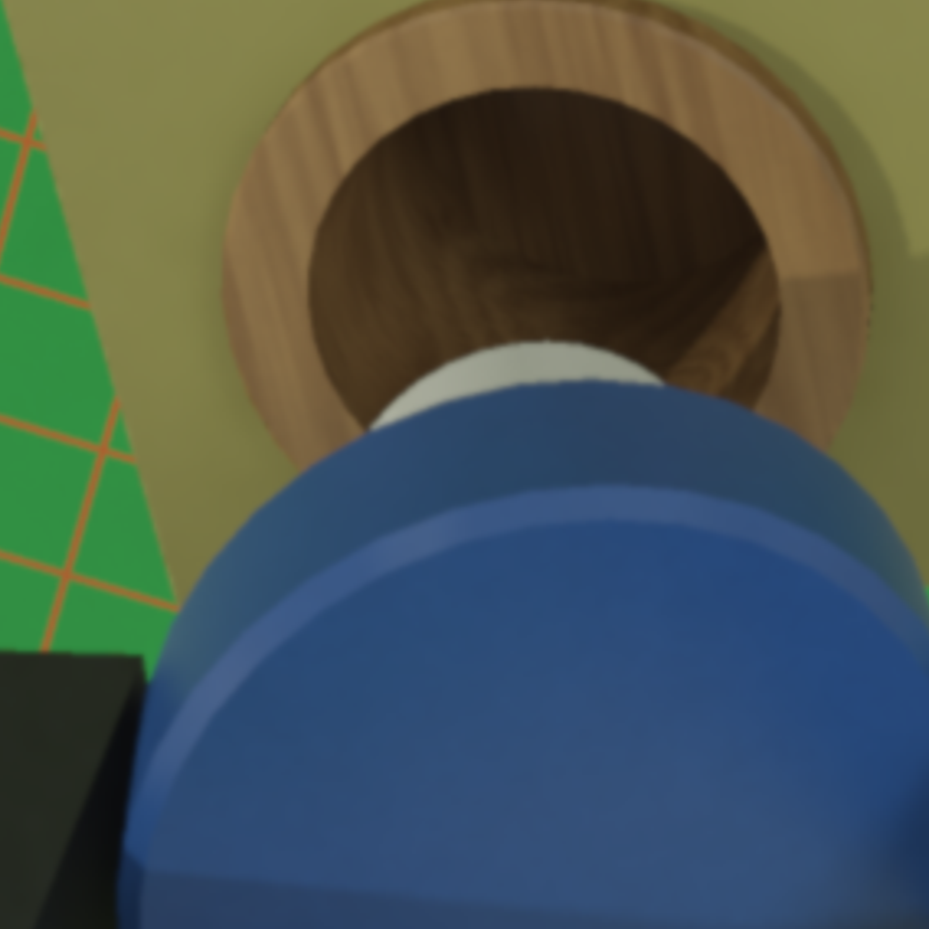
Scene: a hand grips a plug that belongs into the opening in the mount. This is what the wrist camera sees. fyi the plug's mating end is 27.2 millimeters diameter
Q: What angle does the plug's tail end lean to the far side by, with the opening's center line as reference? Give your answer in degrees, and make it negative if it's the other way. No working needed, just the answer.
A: -5
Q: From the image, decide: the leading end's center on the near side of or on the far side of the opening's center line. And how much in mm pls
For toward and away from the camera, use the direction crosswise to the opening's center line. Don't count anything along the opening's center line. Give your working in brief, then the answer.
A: Leading end at (530, 511), opening at (544, 306)
Gap along the axis ≈ 9.4 mm
Pushed straight in, it lands at (559, 421)
Its miss has a component of 105.8 px to the far side
Scale that way ≈ 15.28 px/mm
Offset = 105.8 / 15.28 = 6.9 mm
Final answer: 6.9 mm to the far side
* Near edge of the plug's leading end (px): (583, 346)
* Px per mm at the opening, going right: 17.3
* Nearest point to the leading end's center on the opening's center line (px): (514, 389)
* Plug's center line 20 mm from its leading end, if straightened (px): (454, 747)
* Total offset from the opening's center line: 7.5 mm
